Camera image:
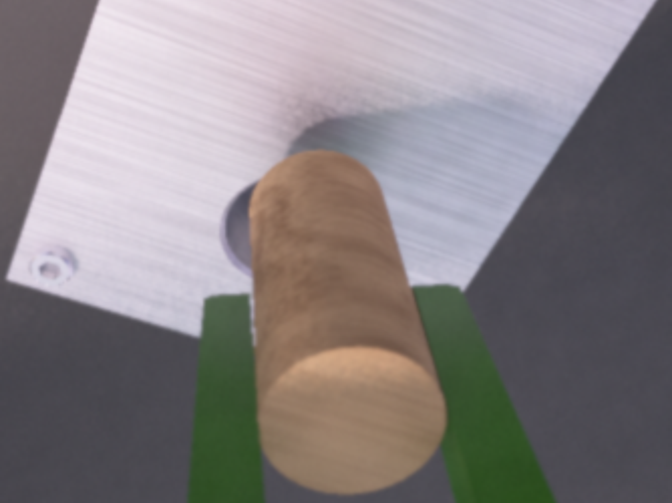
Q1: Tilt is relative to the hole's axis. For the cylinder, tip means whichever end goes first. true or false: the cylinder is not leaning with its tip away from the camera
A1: false
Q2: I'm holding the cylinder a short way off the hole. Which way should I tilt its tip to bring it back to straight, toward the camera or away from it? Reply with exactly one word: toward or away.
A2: toward
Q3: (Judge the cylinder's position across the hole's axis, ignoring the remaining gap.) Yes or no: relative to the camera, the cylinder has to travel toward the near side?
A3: No
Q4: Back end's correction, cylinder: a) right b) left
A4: b
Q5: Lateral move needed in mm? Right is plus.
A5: -4 mm
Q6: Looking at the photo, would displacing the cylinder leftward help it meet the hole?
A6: Yes
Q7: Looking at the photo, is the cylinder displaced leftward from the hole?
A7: No
